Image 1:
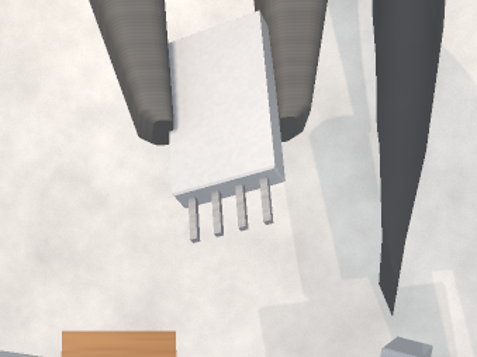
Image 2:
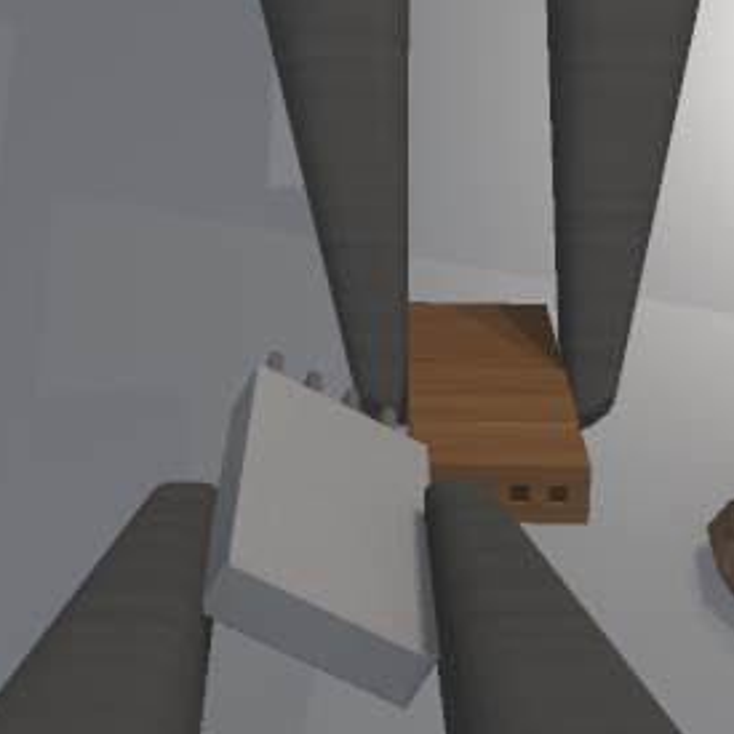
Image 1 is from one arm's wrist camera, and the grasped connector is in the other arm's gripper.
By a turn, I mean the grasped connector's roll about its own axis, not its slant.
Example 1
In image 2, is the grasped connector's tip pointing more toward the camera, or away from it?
away
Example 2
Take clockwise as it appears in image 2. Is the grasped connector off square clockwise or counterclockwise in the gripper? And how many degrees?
clockwise, 28 deg
